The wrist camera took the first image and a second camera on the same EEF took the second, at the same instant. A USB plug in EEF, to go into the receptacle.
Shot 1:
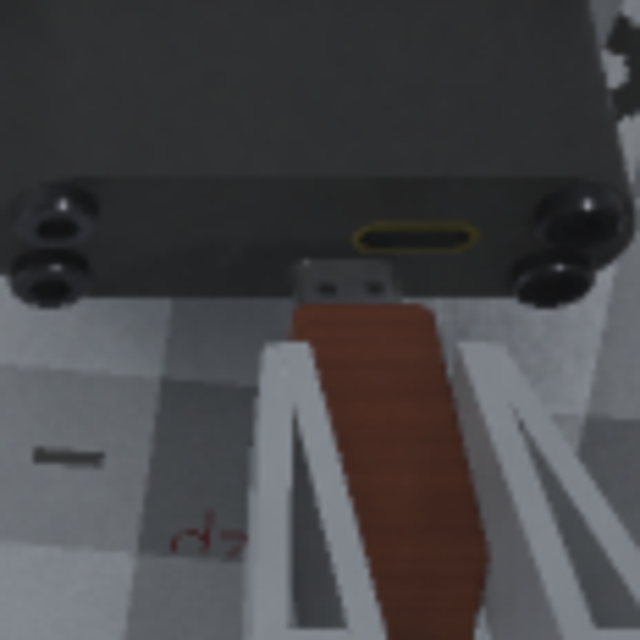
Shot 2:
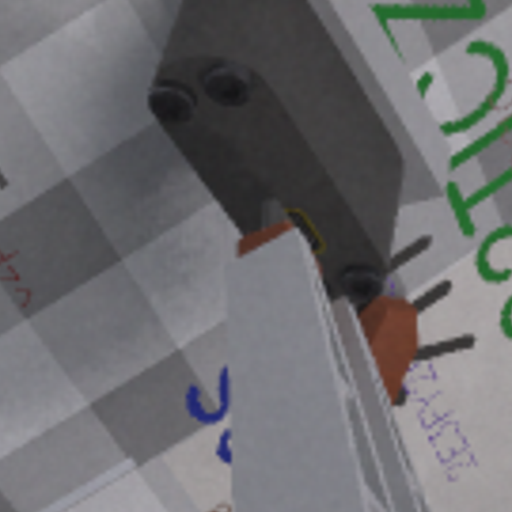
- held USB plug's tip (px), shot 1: (342, 269)
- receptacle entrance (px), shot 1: (415, 237)
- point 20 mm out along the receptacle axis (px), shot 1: (450, 466)
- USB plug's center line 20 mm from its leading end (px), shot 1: (382, 474)
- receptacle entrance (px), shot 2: (302, 231)
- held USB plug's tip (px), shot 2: (280, 218)
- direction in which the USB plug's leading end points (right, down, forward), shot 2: [0.16, -0.63, 0.76]
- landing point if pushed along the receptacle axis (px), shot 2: (284, 202)
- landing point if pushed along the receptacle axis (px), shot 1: (337, 235)

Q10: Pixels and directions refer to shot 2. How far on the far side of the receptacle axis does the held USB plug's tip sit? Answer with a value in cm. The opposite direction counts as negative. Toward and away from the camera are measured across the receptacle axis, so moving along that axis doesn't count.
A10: -0.5

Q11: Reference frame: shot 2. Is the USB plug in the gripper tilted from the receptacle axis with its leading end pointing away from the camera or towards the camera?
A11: away

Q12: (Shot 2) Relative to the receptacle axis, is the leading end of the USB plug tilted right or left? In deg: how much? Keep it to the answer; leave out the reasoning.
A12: 9 deg left

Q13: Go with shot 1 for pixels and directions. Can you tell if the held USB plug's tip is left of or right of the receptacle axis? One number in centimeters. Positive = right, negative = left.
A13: -0.6

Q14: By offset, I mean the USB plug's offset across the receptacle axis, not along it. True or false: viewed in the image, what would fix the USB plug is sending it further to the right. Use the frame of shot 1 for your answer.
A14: True
